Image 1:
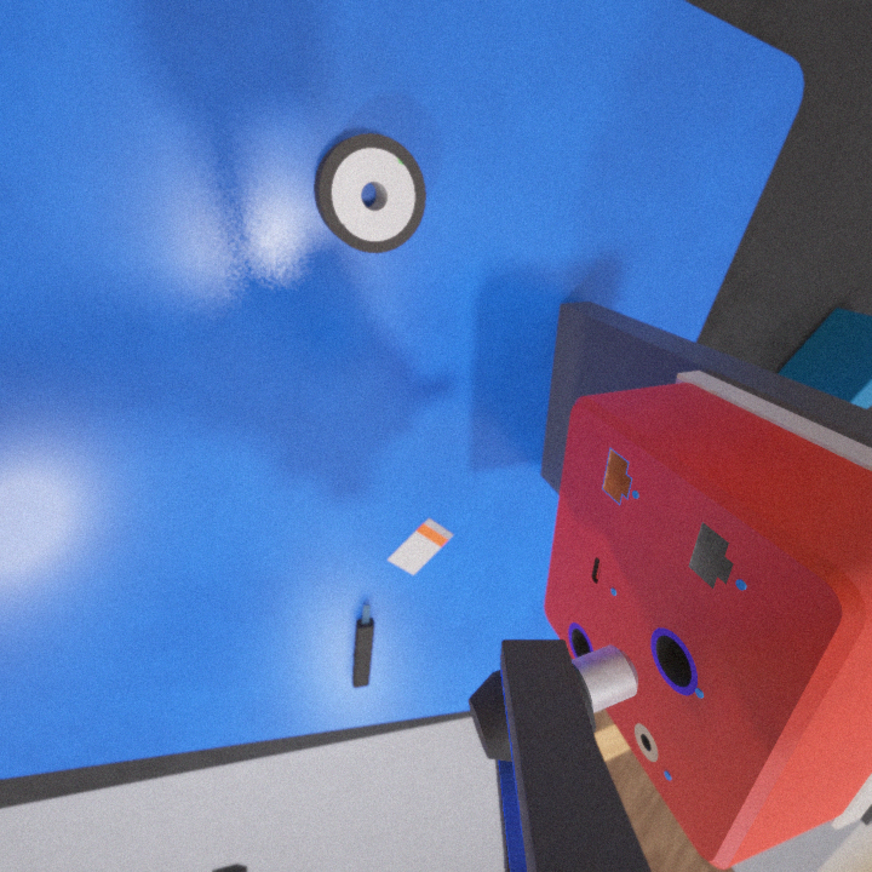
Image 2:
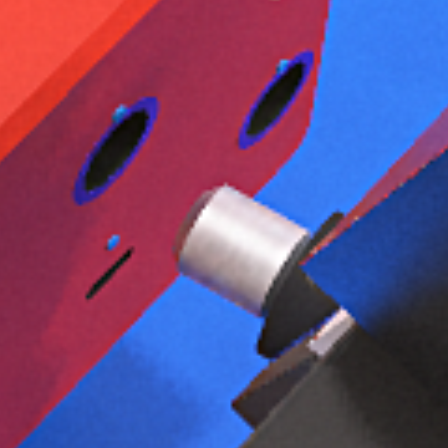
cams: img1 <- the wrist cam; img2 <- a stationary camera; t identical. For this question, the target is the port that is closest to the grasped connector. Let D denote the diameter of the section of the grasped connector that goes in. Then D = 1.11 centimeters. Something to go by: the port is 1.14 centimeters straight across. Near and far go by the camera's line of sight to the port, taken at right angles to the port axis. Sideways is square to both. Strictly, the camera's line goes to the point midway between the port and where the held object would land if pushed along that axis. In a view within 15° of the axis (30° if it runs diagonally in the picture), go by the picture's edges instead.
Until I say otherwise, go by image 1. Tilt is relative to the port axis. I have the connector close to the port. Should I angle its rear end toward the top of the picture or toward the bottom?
Top
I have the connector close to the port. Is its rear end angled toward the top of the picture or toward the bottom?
Bottom
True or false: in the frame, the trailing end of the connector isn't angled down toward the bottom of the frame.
False
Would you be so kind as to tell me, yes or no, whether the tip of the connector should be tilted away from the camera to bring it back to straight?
Yes
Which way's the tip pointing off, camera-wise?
Toward the camera.
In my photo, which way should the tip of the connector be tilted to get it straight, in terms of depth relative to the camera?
Away from the camera
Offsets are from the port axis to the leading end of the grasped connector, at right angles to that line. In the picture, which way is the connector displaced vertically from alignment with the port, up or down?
Up
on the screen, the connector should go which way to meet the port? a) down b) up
a
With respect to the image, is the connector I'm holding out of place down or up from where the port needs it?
up
